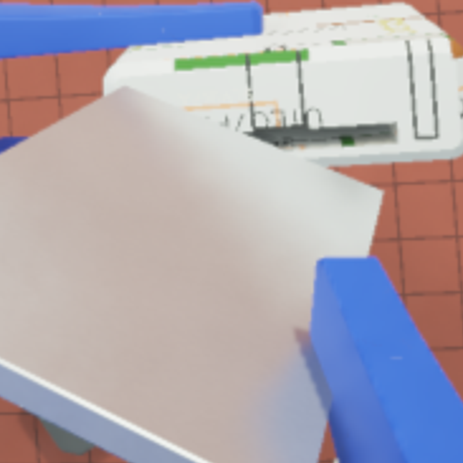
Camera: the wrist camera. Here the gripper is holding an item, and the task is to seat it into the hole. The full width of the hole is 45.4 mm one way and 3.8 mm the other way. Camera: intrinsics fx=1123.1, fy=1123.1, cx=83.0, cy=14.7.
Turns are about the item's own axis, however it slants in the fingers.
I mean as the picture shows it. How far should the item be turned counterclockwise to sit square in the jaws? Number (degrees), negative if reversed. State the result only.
+19
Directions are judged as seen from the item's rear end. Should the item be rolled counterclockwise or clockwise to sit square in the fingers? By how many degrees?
Counterclockwise, 19°
